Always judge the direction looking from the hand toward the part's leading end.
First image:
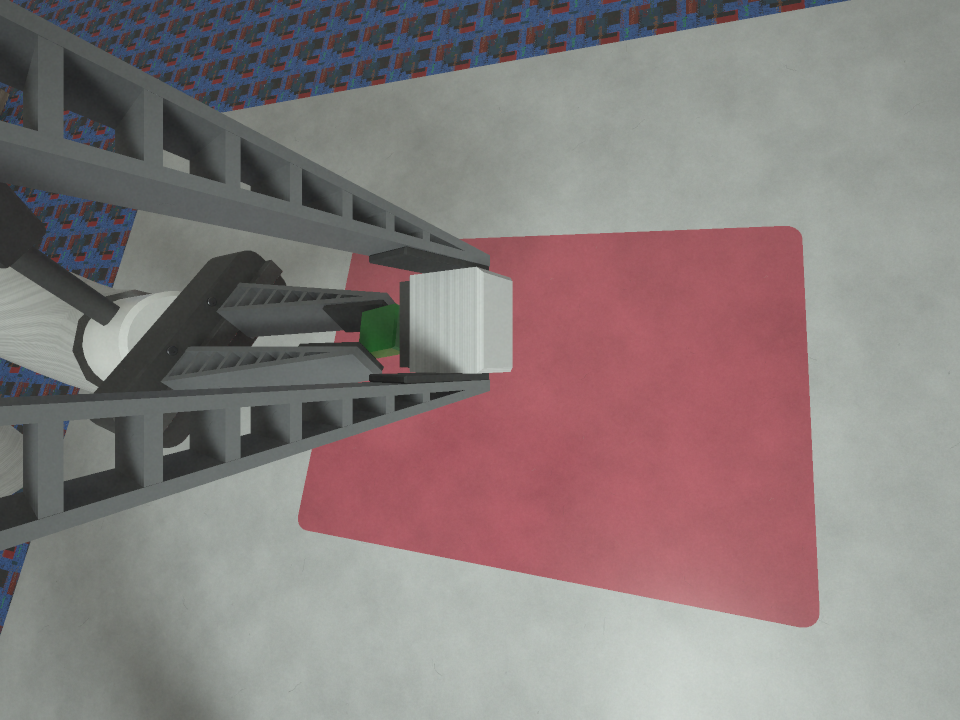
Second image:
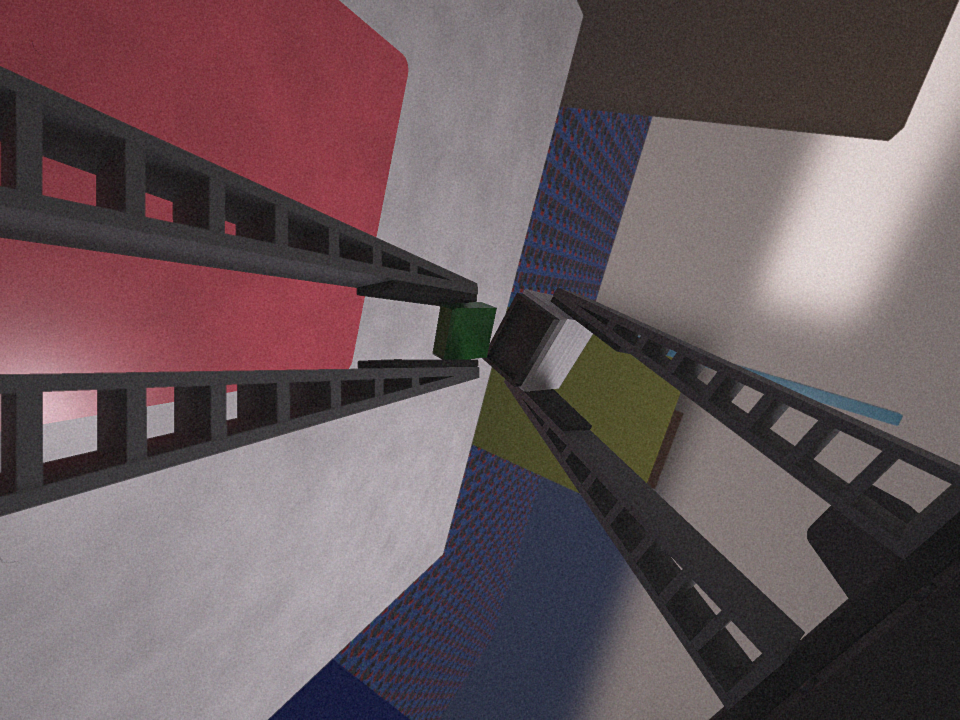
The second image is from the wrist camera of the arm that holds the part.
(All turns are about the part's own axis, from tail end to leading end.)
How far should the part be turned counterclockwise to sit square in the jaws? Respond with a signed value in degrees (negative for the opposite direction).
22
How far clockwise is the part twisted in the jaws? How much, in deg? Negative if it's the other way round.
22
